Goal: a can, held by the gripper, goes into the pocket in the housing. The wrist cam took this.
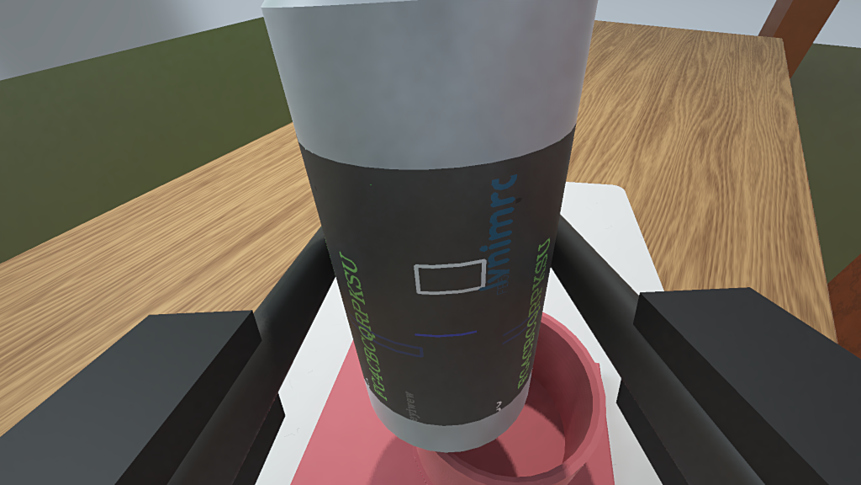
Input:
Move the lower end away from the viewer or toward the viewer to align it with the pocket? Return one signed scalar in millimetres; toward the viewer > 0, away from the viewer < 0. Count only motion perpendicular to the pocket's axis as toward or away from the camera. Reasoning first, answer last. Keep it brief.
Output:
Lower end at (447, 371), pocket at (503, 376)
Gap along the axis ≈ 5.2 mm
Pushed straight in, it lands at (447, 378)
Its miss has a component of 11.4 px toward the viewer
Scale that way ≈ 2.37 px/mm
Offset = 11.4 / 2.37 = 4.8 mm
Final answer: -4.8
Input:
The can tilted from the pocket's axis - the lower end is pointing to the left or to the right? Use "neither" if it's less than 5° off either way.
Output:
neither
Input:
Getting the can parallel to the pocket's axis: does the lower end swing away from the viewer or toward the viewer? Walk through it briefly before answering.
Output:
If it were straight, the can would be seen about 27° from end-on
It's seen about 35° from end-on
Its top leans 35 - 27 = 8° away from the viewer, so its lower end points toward the viewer
Final answer: Away
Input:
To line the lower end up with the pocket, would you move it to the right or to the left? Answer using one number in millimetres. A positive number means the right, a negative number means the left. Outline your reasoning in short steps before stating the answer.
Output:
Lower end at (447, 371), pocket at (503, 376)
Gap along the axis ≈ 5.2 mm
Pushed straight in, it lands at (447, 378)
Its miss has a component of 55.7 px to the left
Scale that way ≈ 2.55 px/mm
Offset = 55.7 / 2.55 = 21.8 mm
Final answer: 21.8
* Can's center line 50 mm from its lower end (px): (442, 272)
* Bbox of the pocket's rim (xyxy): [418, 306, 594, 474]
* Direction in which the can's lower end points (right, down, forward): [0.05, 0.81, 0.58]
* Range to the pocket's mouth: 15.4 cm
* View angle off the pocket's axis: 28°
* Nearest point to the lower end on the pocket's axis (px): (504, 369)
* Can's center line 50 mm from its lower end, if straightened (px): (447, 287)
